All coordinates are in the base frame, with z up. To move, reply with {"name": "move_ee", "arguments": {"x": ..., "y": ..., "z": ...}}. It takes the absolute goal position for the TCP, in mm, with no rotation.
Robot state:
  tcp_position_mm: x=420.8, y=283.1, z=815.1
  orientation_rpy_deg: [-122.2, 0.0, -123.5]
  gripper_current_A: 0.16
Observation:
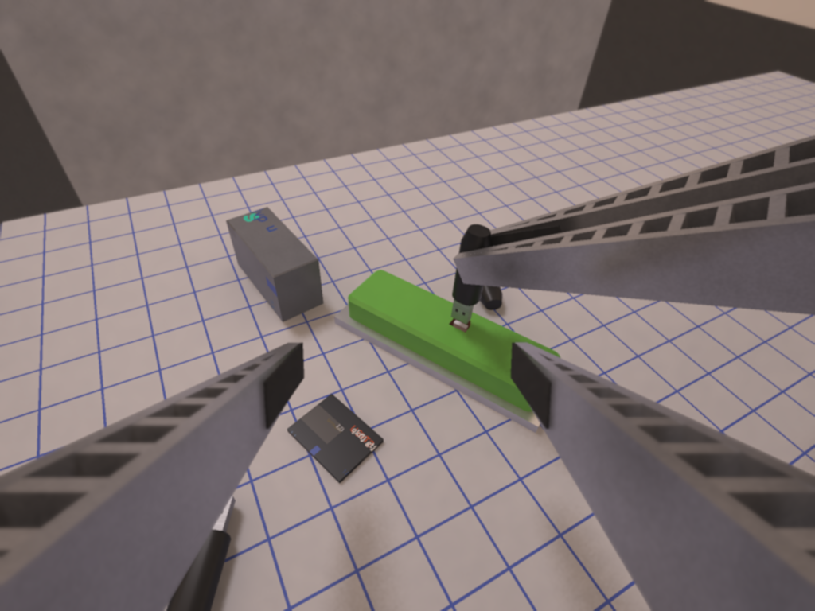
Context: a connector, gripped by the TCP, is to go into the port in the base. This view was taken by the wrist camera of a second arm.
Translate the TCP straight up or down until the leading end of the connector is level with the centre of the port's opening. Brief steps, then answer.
Now at x=420.8, y=283.1, z=815.1
Move by x=0.0, y=0.0, z=-4.9
x: 420.8 + 0.0 = 420.8
y: 283.1 + 0.0 = 283.1
z: 815.1 - 4.9 = 810.2
Answer: {"name": "move_ee", "arguments": {"x": 420.8, "y": 283.1, "z": 810.2}}
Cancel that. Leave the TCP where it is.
{"name": "move_ee", "arguments": {"x": 420.8, "y": 283.1, "z": 815.1}}
